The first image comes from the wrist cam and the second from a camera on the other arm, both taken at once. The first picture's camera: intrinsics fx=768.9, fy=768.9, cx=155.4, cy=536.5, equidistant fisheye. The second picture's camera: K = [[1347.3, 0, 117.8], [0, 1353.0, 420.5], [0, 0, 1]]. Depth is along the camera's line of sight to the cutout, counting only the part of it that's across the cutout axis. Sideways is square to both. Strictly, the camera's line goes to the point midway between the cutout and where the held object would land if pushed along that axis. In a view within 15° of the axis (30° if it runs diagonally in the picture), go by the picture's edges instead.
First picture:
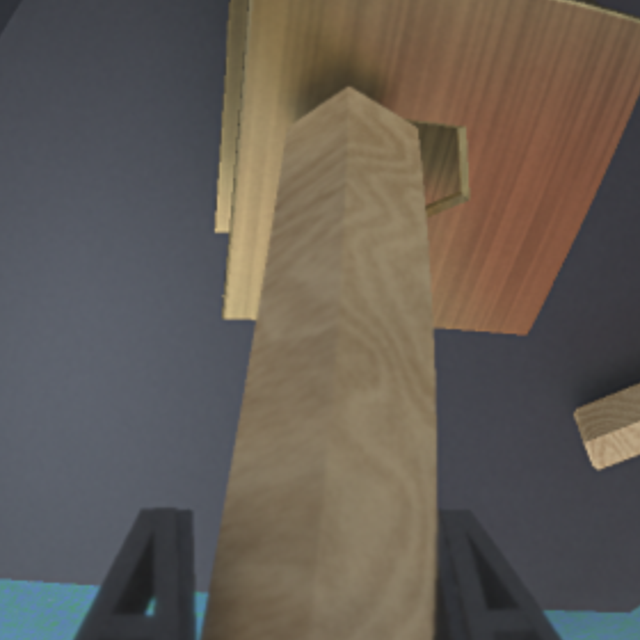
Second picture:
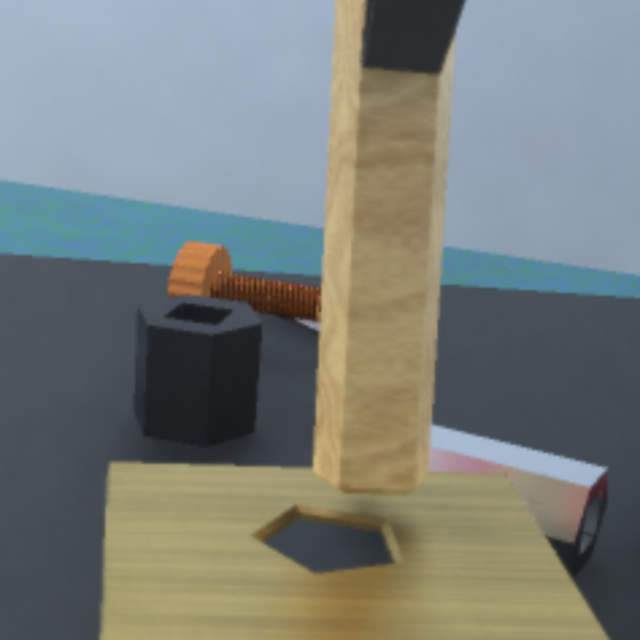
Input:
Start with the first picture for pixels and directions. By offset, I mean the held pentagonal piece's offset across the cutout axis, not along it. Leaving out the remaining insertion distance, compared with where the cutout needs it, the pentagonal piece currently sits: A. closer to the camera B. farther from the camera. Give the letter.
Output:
A

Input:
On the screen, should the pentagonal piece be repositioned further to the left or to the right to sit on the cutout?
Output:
It should be repositioned further to the right.

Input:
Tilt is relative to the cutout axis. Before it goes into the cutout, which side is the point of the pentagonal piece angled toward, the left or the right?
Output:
It's angled toward the right.

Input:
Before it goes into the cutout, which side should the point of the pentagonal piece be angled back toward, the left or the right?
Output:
It should be angled back toward the left.

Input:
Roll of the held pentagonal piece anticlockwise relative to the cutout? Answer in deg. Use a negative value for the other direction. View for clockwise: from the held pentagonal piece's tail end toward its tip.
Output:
-23

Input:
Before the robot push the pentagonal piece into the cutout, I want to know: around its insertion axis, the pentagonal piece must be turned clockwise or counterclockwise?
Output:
Counterclockwise

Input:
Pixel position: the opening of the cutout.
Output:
(407, 173)

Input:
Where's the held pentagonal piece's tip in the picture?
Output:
(353, 140)

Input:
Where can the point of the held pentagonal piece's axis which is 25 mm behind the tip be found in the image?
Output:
(349, 247)

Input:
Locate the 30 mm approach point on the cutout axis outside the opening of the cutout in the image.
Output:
(457, 307)

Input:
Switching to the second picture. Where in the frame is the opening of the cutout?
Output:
(330, 537)

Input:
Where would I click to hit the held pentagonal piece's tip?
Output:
(371, 484)

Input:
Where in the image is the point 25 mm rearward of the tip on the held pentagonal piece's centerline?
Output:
(380, 325)

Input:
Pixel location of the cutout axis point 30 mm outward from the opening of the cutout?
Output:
(348, 348)

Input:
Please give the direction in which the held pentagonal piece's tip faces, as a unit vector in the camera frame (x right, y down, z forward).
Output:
[-0.02, 0.98, 0.18]

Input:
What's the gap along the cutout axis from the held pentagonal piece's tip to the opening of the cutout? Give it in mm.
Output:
4.2 mm

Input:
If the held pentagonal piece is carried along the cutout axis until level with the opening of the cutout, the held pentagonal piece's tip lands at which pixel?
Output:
(369, 508)

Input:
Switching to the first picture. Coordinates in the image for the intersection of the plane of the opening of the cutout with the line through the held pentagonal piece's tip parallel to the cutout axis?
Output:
(347, 126)

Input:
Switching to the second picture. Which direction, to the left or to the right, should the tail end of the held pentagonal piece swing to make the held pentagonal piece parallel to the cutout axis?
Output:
Right

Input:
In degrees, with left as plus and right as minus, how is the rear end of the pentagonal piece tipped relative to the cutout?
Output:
+3°
